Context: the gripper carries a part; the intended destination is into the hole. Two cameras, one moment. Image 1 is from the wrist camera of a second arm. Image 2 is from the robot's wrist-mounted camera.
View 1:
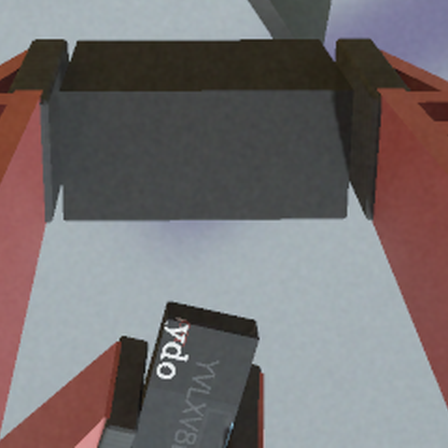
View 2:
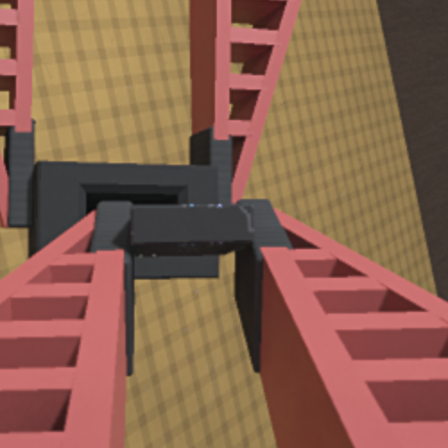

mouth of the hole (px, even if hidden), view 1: (206, 186)
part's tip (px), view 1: (213, 318)
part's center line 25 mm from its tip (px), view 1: (177, 440)
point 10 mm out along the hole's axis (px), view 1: (205, 244)
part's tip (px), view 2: (179, 241)
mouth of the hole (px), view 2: (134, 215)
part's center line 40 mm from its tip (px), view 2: (191, 225)
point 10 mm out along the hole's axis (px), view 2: (145, 211)
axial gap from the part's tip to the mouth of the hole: 27.8 mm
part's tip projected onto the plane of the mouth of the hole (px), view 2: (142, 248)
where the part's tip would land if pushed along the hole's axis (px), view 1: (214, 166)
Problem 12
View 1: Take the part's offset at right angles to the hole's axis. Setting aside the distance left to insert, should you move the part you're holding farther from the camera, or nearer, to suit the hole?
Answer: Nearer
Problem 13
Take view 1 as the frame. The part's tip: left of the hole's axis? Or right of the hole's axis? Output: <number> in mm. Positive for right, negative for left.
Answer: 1.3
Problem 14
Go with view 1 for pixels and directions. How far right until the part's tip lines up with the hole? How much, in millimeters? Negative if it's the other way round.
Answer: -1.3
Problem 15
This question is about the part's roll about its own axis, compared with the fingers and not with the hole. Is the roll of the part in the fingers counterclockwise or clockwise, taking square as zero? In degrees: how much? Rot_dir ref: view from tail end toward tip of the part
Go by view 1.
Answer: 0 degrees
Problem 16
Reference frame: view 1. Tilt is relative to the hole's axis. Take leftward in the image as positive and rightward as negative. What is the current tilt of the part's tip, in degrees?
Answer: -14°
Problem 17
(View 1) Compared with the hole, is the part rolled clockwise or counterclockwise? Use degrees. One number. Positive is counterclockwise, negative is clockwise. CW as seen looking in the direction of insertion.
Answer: 1
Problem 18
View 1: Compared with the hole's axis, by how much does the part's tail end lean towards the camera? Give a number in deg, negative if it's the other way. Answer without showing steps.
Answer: 1
